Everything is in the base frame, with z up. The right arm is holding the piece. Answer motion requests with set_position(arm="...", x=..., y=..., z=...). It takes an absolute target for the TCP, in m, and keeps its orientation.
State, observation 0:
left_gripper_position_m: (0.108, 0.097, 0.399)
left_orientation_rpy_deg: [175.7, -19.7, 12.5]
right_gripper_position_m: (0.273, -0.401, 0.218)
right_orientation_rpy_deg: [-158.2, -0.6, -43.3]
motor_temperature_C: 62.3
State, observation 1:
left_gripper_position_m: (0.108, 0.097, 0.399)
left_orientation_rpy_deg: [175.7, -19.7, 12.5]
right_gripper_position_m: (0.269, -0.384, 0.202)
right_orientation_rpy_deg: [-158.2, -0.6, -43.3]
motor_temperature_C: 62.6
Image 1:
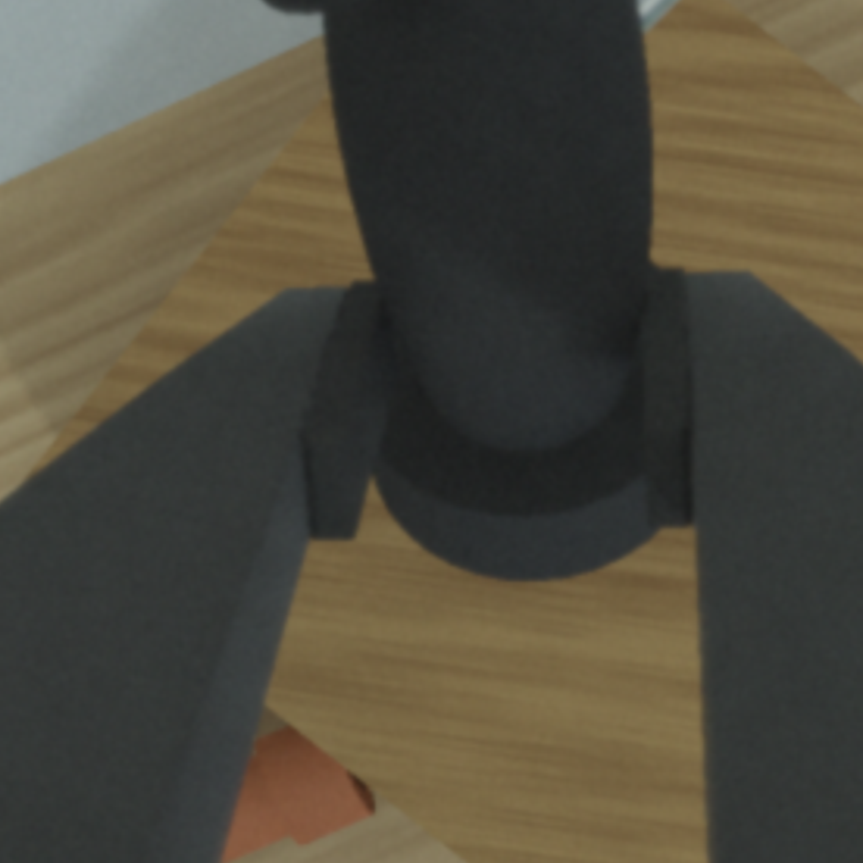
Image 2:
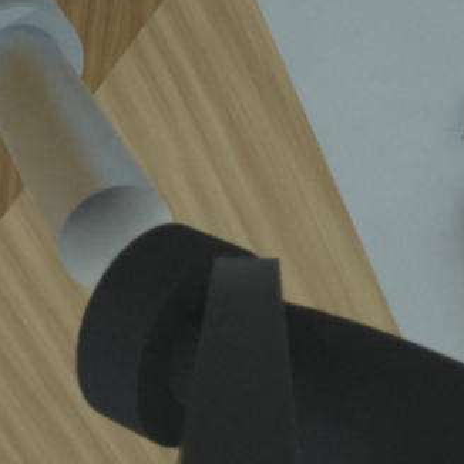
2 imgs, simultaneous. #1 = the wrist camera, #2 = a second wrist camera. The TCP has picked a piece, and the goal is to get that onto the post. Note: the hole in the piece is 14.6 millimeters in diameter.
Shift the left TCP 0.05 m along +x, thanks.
set_position(arm="left", x=0.158, y=0.097, z=0.399)

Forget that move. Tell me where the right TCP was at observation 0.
(0.273, -0.401, 0.218)
